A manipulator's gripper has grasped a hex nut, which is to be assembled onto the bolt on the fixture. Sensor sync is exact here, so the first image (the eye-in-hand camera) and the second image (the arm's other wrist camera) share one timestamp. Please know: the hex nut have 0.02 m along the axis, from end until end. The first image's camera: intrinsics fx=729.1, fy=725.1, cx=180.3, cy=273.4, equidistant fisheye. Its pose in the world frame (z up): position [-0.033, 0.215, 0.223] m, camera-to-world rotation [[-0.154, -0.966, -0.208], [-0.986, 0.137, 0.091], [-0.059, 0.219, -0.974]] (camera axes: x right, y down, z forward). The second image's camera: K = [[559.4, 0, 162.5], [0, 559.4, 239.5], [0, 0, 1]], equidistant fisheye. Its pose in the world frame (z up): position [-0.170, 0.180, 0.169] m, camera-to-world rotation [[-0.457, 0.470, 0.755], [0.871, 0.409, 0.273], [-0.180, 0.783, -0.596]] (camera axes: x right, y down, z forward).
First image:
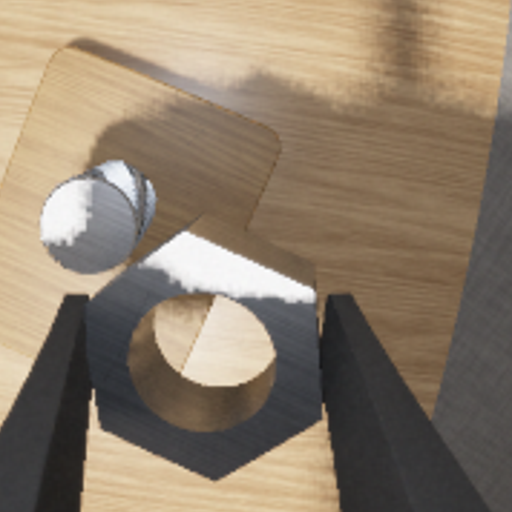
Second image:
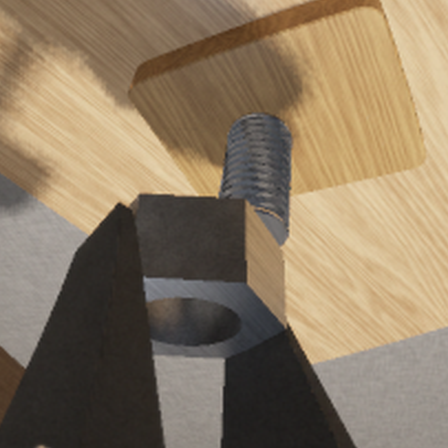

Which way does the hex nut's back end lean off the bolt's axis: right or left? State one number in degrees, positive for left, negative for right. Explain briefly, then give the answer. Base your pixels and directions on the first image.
Leading end at (217, 327)
20 mm back along its center line: (201, 363)
If it were straight, that would be at (215, 362)
The difference has a component of 14.6 px left
At about 6.12 px/mm, that's 14.6 / 6.12 = 2.4 mm
Its back end leans asin(2.4 / 20) = 7° that way, so its leading end points right
So: 7
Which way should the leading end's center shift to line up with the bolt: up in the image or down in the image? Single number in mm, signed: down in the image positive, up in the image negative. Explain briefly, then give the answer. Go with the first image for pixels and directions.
Leading end at (217, 327), bolt at (87, 226)
Gap along the axis ≈ 29.7 mm
Pushed straight on, it lands at (218, 289)
Its miss has a component of 62.2 px down in the image
Scale that way ≈ 4.28 px/mm
Offset = 62.2 / 4.28 = 14.5 mm
So: -14.5
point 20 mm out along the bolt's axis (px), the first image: (69, 241)
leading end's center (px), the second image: (190, 245)
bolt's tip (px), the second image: (250, 234)
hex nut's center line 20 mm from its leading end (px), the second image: (185, 322)
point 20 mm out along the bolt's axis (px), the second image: (244, 288)
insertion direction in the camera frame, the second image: [0.18, -0.78, 0.60]
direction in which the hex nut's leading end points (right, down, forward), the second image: [0.08, -0.83, 0.56]
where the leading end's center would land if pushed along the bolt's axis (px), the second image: (206, 158)
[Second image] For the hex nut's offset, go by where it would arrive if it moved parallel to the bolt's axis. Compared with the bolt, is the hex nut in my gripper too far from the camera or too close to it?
It's too close to the camera.
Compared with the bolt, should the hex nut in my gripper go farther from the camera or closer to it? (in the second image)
It should go farther from the camera.
